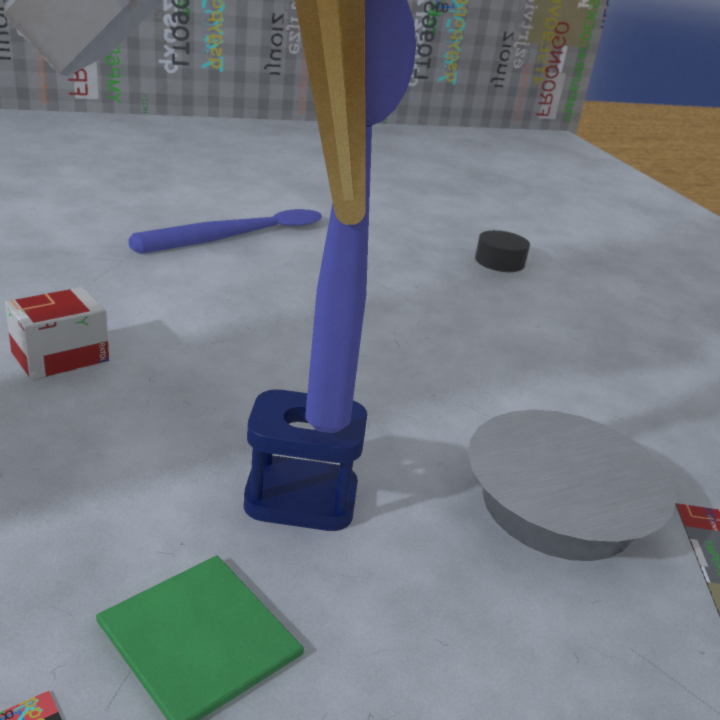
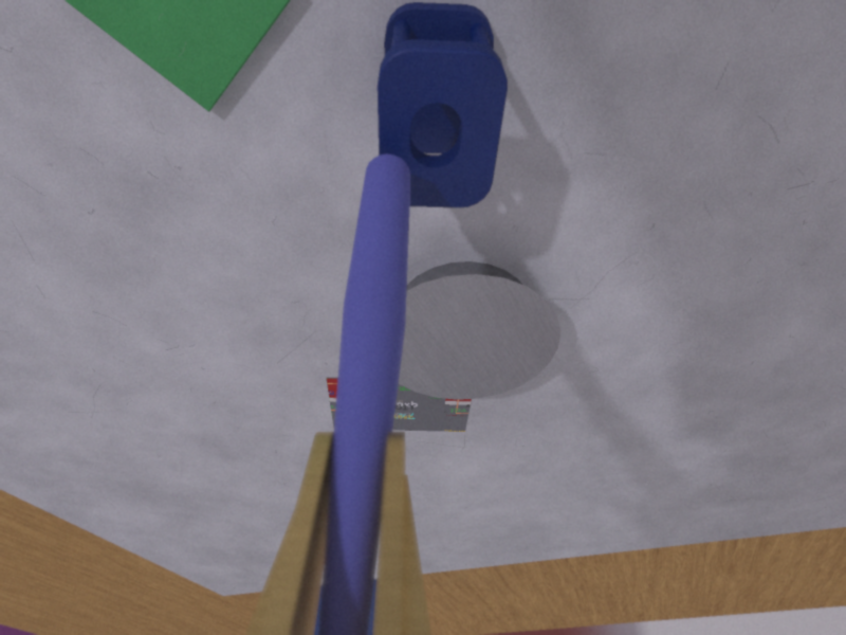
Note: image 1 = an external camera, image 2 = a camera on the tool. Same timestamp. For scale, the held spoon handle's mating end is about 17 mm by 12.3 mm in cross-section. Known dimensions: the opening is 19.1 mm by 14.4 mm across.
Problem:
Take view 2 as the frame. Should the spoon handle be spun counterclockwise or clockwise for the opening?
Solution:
Clockwise

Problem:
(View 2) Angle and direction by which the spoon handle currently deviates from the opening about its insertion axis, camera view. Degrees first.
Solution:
2° counterclockwise

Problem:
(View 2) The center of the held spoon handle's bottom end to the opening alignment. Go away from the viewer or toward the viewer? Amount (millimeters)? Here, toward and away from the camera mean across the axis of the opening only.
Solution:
8.7 mm toward

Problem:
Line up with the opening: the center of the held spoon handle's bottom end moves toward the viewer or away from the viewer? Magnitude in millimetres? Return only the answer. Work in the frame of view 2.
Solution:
8.7 mm toward

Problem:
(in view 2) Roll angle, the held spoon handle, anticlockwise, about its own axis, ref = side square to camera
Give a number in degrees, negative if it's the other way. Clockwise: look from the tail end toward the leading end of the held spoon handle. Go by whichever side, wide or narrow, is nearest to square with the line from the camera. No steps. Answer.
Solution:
7

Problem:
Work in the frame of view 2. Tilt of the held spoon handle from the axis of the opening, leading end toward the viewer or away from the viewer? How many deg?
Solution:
0°
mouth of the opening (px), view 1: (307, 418)
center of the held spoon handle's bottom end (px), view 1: (327, 426)
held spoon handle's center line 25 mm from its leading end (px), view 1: (333, 370)
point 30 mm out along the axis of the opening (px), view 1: (313, 352)
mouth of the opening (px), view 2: (435, 136)
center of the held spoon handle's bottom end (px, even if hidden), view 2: (389, 175)
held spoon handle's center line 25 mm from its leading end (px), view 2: (383, 227)
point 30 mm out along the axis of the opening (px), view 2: (438, 195)
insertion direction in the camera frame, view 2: [0.01, -0.71, 0.70]
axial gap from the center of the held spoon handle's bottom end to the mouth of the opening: 6.3 mm
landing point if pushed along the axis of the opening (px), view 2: (390, 164)
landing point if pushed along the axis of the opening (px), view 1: (325, 440)
